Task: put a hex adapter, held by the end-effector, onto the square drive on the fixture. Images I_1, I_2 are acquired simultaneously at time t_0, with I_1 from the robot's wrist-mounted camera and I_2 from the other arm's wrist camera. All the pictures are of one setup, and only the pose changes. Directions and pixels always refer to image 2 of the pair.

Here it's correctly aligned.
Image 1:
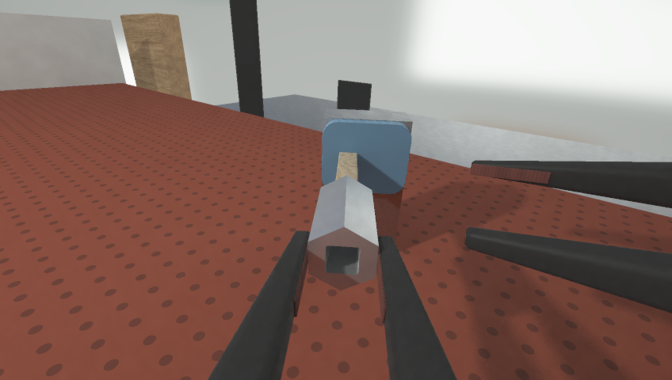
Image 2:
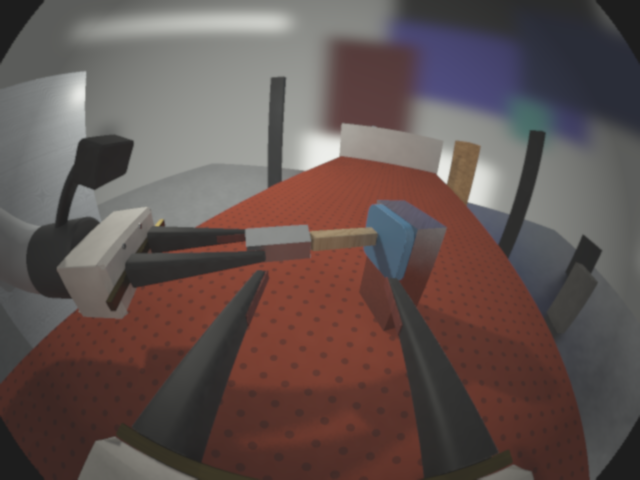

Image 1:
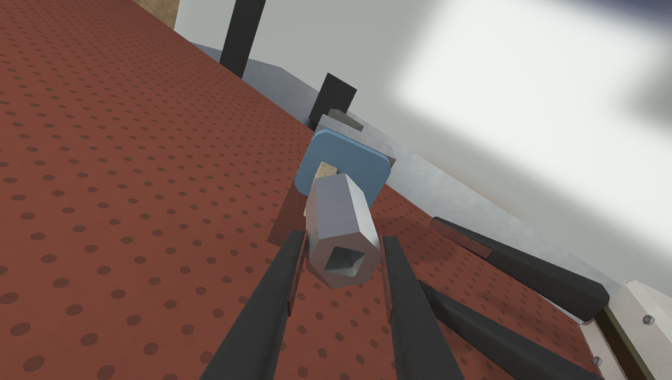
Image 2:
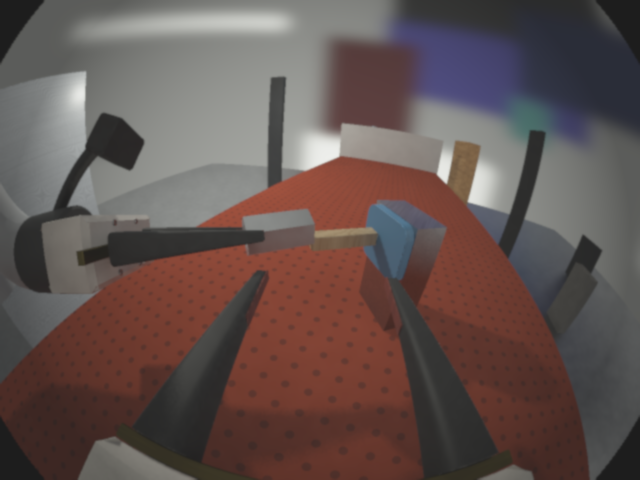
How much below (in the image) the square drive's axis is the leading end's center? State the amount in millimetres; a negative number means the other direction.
-11.1
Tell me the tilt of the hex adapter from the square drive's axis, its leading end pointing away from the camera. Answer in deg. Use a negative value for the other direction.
8
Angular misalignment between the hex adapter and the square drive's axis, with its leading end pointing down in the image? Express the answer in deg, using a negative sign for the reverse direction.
-5
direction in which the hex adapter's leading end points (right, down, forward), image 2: [0.90, -0.15, 0.40]
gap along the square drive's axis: 3.2 mm
